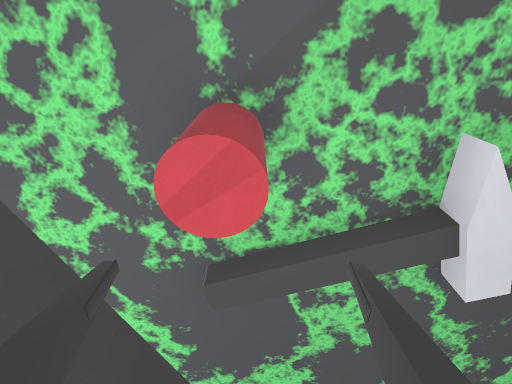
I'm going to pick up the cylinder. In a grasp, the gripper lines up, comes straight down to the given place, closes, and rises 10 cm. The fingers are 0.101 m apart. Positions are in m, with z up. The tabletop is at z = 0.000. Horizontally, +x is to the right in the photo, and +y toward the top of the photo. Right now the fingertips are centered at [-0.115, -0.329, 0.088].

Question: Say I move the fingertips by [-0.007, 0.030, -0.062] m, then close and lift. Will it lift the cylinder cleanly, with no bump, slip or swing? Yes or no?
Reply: Yes

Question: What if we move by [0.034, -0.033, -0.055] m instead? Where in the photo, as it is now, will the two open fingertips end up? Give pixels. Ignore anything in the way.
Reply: [215, 247] and [367, 249]

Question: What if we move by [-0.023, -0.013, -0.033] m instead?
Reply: [107, 244] and [287, 246]

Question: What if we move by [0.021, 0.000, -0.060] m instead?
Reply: [193, 200] and [353, 202]

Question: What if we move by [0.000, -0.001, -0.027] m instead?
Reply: [140, 232] and [332, 234]
